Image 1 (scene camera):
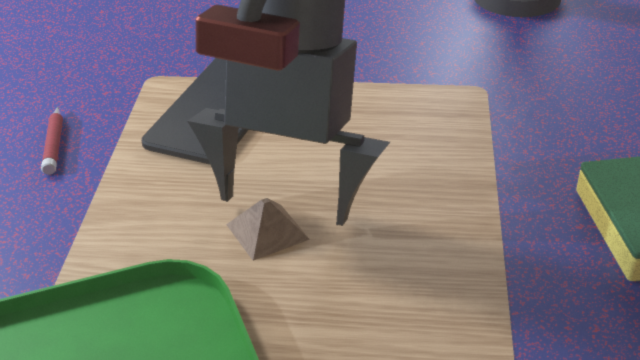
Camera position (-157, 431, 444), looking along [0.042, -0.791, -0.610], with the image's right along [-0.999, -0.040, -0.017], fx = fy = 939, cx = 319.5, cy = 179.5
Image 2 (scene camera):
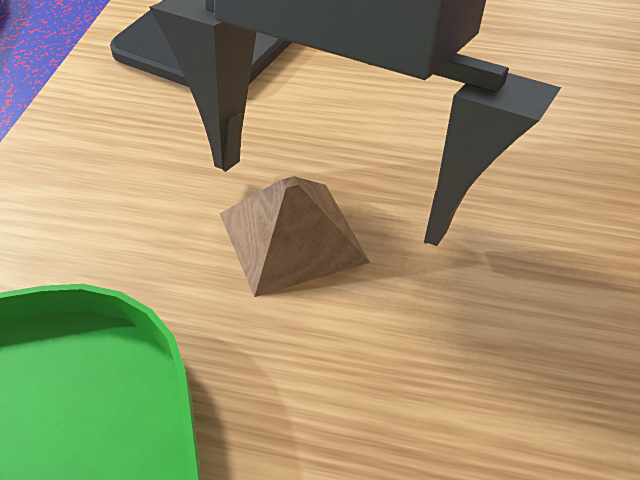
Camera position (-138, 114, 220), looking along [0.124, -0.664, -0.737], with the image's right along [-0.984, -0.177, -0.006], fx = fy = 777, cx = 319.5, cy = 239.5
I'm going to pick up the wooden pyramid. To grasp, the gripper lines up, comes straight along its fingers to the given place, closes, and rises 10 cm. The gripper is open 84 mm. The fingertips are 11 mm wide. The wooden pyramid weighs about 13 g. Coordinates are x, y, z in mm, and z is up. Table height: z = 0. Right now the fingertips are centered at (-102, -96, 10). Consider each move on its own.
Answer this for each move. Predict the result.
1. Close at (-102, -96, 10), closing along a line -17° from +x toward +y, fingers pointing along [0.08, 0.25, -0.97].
It slips out of the fingers as they lift.
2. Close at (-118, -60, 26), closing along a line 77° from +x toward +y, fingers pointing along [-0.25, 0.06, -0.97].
The fingers miss it, and close on air.
